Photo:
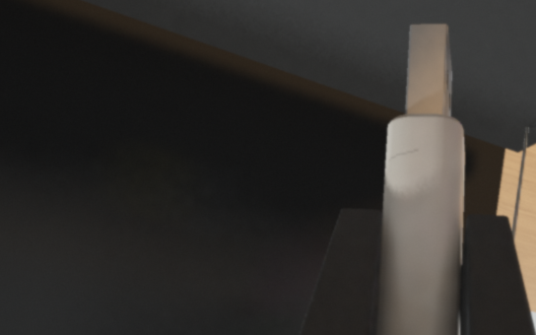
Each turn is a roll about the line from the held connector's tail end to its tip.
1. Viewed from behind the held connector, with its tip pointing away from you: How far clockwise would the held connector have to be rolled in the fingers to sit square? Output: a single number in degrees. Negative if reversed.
6
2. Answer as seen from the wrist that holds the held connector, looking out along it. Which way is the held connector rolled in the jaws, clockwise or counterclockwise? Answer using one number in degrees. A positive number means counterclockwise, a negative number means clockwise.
6
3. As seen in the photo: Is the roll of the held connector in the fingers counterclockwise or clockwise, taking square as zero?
Counterclockwise
